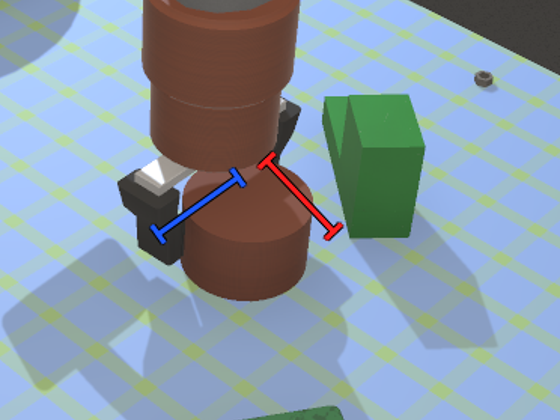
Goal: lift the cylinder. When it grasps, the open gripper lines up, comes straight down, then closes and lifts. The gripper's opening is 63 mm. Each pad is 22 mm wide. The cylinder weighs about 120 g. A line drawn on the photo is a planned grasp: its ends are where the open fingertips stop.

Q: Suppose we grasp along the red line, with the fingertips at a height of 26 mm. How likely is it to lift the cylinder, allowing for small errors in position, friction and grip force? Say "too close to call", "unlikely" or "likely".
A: unlikely
